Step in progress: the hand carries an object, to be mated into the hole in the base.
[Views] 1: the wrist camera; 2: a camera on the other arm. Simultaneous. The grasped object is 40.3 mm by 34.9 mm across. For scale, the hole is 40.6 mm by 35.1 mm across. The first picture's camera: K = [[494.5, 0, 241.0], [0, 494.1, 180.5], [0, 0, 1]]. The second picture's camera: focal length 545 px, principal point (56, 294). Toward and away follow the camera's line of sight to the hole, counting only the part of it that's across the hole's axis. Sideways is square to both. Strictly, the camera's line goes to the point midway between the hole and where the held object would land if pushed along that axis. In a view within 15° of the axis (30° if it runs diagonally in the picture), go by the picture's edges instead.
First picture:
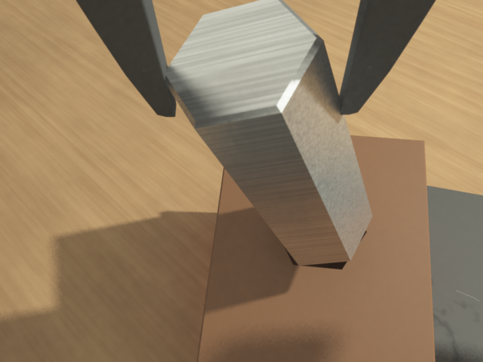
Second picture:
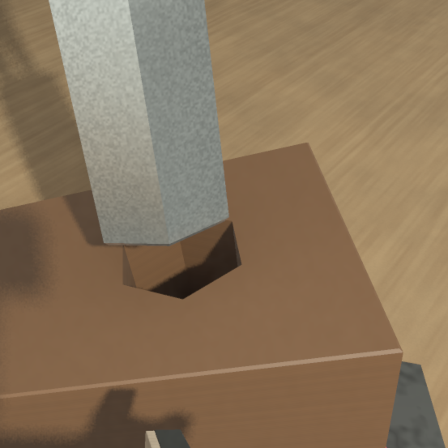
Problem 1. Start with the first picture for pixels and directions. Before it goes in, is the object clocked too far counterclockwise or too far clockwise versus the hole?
counterclockwise
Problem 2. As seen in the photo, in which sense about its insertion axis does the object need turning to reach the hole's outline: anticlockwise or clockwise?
clockwise
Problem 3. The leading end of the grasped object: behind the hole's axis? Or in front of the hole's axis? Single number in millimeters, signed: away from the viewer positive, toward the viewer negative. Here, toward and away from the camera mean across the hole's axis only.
-2.5
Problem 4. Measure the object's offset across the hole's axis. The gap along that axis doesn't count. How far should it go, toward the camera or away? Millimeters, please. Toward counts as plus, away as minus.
-2.5 mm
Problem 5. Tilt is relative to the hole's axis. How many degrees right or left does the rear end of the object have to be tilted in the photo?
17° right.
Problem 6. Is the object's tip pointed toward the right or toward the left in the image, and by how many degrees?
Toward the right, 17°
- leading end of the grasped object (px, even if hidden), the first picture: (322, 223)
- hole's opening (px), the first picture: (319, 227)
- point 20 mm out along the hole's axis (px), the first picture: (324, 210)
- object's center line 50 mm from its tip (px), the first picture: (292, 164)
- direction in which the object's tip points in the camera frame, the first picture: [0.33, 0.45, 0.83]
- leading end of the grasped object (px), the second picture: (162, 221)
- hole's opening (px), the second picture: (178, 252)
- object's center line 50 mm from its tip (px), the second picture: (131, 41)
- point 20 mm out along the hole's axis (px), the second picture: (166, 201)
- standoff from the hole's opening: 13.0 mm
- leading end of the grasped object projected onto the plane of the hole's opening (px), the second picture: (169, 253)
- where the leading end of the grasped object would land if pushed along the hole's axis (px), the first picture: (319, 233)
